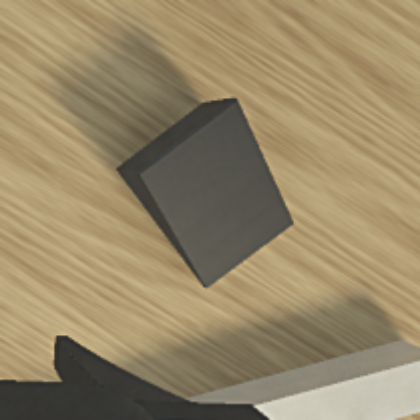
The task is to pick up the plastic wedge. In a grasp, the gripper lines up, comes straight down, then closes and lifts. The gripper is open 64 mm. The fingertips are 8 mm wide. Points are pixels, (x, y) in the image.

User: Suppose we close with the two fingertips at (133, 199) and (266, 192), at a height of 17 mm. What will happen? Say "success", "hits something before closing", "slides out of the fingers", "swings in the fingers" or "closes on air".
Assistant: slides out of the fingers
